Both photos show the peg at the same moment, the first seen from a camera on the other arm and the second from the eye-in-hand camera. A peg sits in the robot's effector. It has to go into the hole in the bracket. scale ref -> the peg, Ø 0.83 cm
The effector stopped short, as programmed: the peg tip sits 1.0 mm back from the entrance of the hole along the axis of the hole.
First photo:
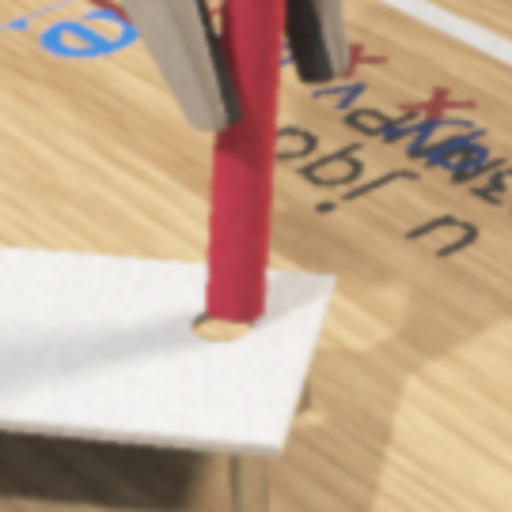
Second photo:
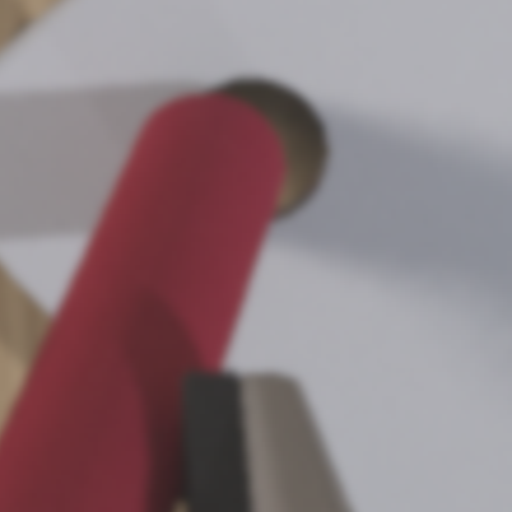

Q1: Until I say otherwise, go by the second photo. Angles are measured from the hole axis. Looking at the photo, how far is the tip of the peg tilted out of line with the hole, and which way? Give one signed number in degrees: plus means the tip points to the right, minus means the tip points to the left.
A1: 12.0°
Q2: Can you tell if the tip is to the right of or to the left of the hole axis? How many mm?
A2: 2.2 mm left
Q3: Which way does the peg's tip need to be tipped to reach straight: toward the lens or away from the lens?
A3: Away from the lens, by 5.0°.
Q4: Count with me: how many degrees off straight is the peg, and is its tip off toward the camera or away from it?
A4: 5.0 degrees, toward the camera.
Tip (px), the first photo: (234, 312)
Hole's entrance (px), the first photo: (222, 324)
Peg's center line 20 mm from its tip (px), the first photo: (242, 175)
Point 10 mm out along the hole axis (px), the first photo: (218, 263)
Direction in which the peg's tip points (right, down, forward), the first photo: [-0.05, 0.94, 0.35]
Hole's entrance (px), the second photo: (250, 152)
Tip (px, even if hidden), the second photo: (210, 159)
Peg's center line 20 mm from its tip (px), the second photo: (138, 341)
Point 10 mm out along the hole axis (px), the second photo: (259, 217)
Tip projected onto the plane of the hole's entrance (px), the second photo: (210, 153)
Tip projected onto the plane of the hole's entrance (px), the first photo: (234, 318)
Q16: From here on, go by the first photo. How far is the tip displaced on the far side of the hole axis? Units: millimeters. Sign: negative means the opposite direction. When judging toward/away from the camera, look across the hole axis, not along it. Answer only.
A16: +1.3
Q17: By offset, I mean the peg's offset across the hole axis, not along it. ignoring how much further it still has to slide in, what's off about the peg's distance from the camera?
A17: it's too far
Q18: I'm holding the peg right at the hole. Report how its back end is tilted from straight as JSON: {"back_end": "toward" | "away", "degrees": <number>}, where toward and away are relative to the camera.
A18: {"back_end": "away", "degrees": 11.7}
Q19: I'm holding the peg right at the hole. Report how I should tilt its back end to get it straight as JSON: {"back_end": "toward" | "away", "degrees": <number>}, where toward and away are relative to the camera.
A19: {"back_end": "toward", "degrees": 11.7}
